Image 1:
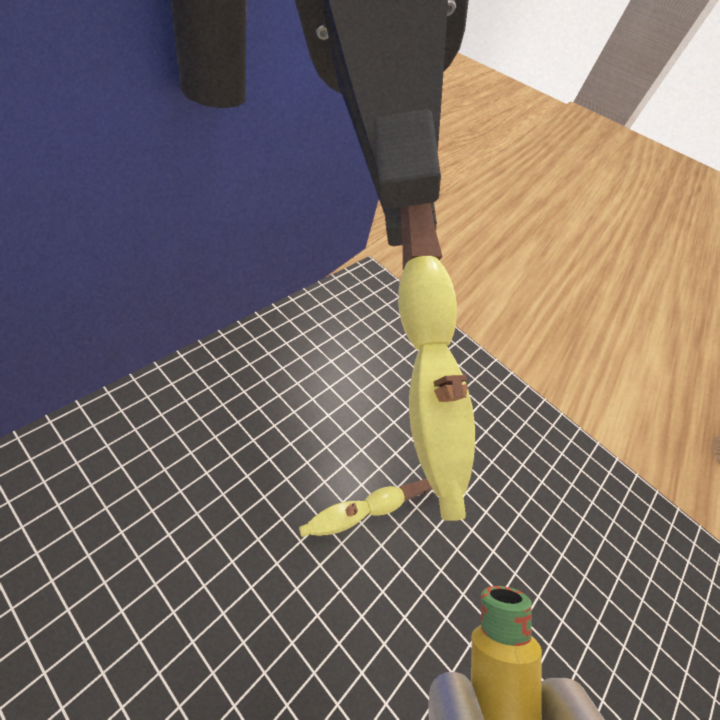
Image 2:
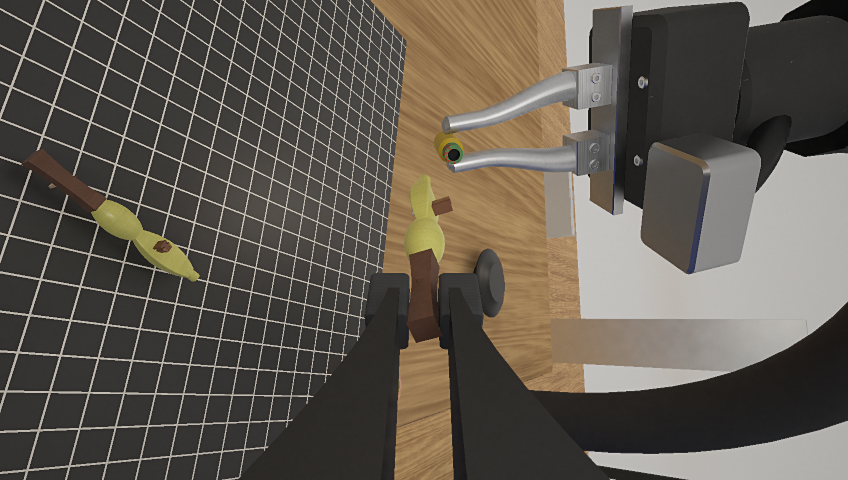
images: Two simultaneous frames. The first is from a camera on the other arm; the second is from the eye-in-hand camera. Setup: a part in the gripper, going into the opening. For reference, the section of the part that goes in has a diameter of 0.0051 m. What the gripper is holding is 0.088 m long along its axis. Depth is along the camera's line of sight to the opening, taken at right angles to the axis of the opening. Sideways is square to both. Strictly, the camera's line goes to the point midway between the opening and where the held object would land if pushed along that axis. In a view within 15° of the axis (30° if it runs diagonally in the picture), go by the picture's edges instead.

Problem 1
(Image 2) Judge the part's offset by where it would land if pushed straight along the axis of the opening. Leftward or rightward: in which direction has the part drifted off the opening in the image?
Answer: Leftward

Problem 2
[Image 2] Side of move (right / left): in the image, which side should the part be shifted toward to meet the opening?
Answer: Right

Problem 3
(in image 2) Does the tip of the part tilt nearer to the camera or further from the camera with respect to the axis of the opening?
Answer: nearer

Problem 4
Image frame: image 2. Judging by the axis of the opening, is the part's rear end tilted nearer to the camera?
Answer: no
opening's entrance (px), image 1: (505, 595)
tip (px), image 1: (453, 518)
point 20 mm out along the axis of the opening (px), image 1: (506, 476)
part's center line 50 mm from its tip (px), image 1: (425, 293)
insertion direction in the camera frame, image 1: [-0.04, 1.00, -0.09]
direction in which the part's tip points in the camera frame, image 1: [0.08, 0.97, -0.23]
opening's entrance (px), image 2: (453, 155)
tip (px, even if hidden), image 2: (424, 179)
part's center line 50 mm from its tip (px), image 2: (424, 247)
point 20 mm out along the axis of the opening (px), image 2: (463, 168)
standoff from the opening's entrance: 8.3 mm
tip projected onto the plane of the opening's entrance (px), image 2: (421, 173)
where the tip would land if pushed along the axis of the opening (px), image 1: (453, 560)

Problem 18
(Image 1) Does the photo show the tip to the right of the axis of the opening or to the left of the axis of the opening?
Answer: left

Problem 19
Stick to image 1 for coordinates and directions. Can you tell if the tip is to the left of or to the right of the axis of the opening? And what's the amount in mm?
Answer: left, 9.6 mm
